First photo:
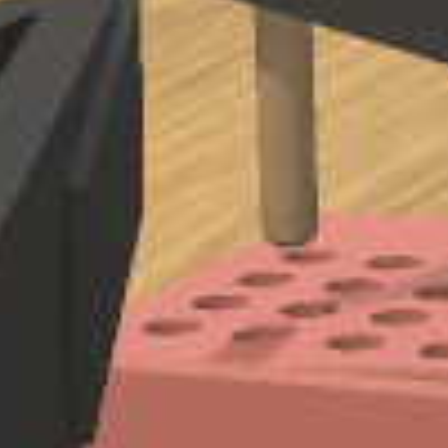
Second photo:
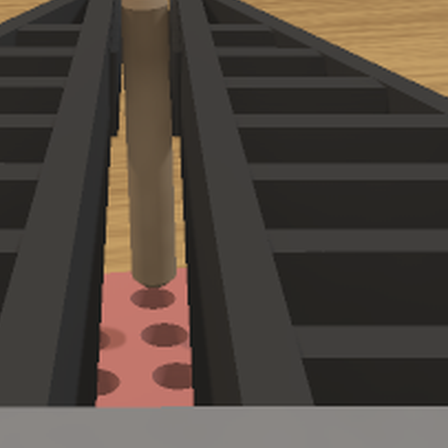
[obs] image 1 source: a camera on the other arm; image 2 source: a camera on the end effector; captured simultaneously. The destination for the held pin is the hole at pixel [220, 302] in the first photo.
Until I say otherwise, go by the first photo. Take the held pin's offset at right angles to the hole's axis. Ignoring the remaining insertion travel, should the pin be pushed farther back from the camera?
Yes.

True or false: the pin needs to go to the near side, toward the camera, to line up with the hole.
False

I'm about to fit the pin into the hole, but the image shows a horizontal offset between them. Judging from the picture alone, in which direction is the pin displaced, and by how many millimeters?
Right, 5.9 mm.

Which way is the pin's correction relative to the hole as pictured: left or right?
Left

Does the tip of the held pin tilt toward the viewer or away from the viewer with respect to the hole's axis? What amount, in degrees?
away, 3 degrees
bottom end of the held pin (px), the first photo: (290, 243)
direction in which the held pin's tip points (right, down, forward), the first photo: [0.02, 0.98, 0.21]
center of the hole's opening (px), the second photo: (152, 298)
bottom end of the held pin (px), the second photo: (154, 281)
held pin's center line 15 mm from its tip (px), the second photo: (149, 147)
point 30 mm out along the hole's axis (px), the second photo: (153, 37)
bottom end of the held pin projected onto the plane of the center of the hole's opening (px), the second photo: (154, 331)
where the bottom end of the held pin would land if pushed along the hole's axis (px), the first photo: (293, 311)

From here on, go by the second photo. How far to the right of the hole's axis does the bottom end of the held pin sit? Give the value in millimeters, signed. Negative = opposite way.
+0.1
